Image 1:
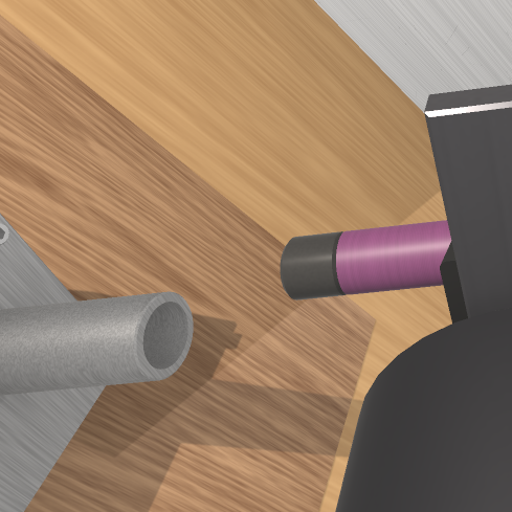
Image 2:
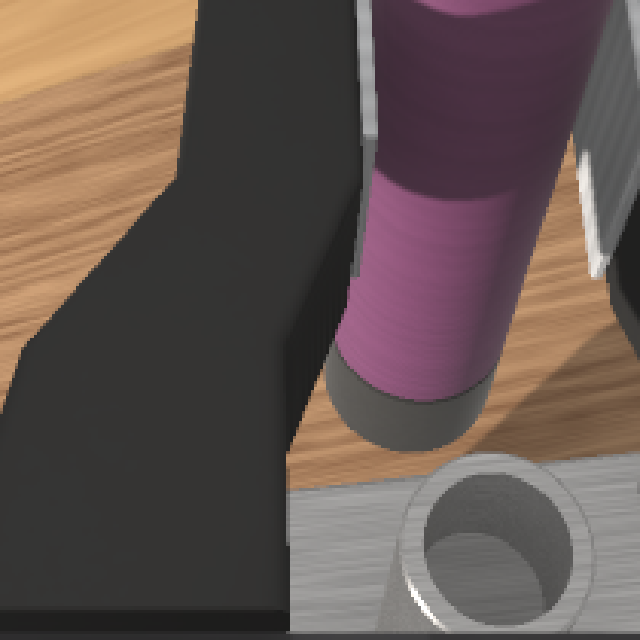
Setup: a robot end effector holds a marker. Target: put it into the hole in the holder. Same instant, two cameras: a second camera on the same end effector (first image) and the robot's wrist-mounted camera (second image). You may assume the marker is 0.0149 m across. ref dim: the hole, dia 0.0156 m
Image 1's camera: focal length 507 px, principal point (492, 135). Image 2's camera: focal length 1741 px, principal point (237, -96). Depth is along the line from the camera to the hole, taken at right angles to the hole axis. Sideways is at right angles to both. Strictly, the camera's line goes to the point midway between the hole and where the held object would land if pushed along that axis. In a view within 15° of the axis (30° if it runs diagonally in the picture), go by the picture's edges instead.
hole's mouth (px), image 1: (167, 334)
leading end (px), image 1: (293, 268)
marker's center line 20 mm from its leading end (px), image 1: (374, 259)
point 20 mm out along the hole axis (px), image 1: (245, 326)
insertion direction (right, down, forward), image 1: [-0.99, 0.12, 0.06]
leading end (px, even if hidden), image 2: (405, 374)
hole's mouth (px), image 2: (497, 547)
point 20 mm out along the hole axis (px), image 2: (523, 485)
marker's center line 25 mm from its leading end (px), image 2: (430, 255)
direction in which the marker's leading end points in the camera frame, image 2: [0.00, 0.59, 0.81]
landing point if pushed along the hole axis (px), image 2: (380, 495)
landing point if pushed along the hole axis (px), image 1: (159, 282)

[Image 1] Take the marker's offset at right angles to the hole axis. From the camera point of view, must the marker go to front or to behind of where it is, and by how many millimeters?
To behind, 3.9 mm

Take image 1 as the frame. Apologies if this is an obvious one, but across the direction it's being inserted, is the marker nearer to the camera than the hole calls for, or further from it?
nearer

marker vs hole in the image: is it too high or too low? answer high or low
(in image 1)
high
